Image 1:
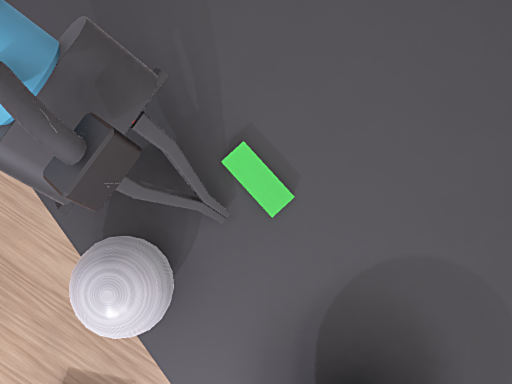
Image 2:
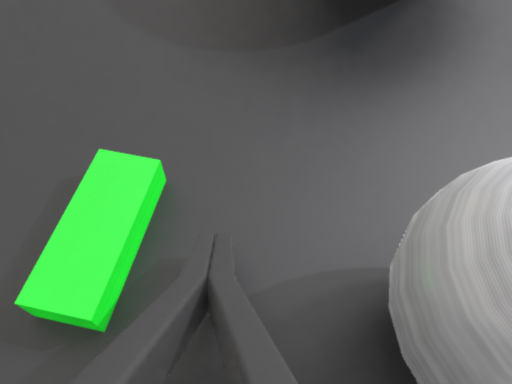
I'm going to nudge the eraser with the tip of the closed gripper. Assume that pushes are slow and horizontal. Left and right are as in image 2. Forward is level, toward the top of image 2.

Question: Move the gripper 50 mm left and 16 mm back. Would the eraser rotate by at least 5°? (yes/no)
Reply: yes

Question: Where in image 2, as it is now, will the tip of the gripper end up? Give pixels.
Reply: [37, 300]

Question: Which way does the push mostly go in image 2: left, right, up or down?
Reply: left
